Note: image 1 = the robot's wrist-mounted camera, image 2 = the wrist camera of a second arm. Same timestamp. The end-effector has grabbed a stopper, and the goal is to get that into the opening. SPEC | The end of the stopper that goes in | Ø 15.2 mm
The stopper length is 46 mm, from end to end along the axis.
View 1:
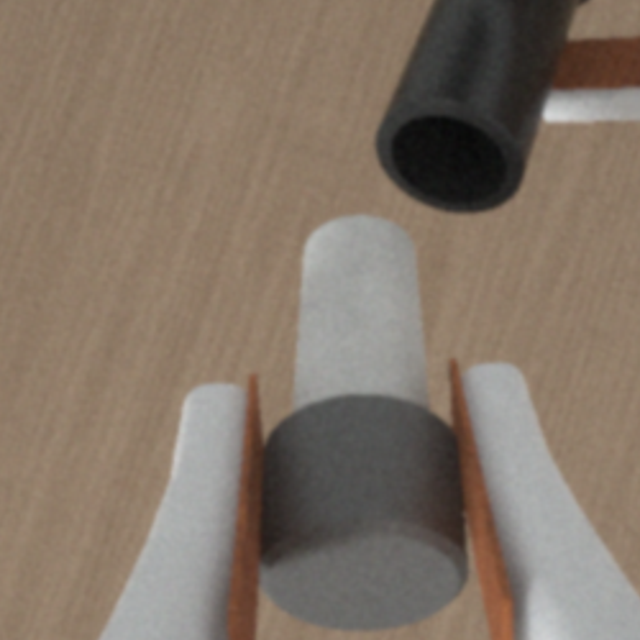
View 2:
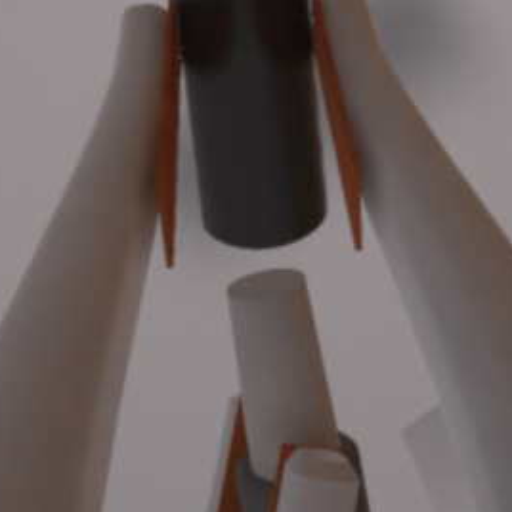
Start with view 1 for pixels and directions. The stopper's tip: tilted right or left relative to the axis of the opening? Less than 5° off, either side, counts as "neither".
left
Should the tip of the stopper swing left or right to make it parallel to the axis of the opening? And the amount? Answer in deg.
right, 16°
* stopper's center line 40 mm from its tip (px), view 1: (362, 536)
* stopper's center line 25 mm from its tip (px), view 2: (292, 431)
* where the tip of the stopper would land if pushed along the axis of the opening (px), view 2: (255, 190)
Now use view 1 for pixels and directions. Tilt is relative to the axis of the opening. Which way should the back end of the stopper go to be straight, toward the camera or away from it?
Away from the camera, by 7°.
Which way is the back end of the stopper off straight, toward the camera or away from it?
Toward the camera, by 7°.
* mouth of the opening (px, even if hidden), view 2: (264, 212)
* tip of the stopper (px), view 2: (265, 283)
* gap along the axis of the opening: 17.8 mm
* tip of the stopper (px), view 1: (359, 254)
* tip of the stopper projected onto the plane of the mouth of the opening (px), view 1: (398, 158)
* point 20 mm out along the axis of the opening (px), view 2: (276, 320)
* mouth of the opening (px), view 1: (448, 160)
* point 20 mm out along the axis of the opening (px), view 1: (406, 271)
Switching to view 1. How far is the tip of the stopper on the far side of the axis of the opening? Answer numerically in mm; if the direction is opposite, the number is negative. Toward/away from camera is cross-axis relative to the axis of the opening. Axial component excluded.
2.9
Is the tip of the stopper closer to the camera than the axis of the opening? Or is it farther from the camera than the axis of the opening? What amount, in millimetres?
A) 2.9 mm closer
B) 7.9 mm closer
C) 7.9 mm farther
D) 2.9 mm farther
D
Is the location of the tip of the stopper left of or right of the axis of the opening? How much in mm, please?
left, 6.1 mm
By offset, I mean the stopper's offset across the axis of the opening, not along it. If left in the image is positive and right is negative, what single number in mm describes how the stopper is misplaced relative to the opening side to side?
+6.1 mm
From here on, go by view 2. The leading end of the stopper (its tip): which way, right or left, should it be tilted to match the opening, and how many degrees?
Right, 4°
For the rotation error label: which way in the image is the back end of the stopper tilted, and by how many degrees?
Right, 4°
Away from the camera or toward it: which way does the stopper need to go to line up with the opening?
toward
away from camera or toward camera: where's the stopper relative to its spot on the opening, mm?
away from camera, 6.7 mm
